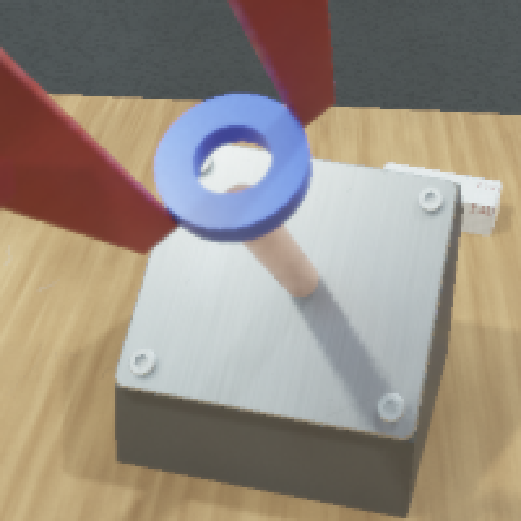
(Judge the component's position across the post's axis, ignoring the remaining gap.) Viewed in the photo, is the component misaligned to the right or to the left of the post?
Right
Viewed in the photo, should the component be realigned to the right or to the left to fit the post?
Left
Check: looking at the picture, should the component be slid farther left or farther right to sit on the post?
Farther left
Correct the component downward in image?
Yes
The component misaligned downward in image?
No
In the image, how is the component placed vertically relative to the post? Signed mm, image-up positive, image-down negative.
+3.3 mm
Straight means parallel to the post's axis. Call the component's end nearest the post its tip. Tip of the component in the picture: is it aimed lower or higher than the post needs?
lower
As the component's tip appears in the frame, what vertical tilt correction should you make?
Tip tilted up
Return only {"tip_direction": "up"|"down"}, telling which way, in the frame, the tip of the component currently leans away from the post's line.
{"tip_direction": "down"}
